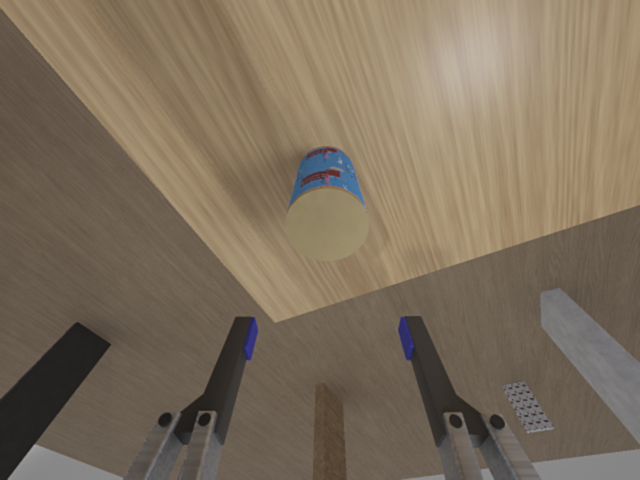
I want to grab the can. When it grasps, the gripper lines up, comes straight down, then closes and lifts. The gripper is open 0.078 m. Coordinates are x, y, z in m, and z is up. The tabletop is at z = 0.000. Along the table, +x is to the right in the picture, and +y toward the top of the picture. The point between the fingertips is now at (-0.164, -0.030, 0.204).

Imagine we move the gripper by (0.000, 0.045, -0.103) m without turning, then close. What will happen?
A finger catches its edge, and pushes it aside.
